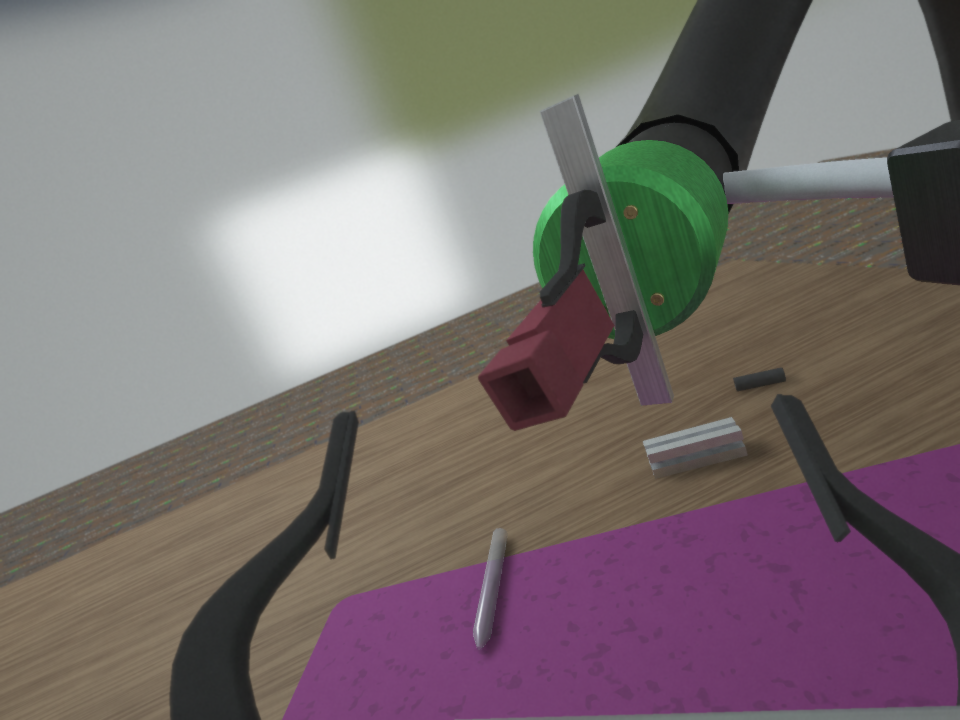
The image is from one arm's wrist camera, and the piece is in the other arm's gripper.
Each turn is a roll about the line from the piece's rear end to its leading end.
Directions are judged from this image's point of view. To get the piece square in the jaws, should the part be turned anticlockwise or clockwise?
clockwise
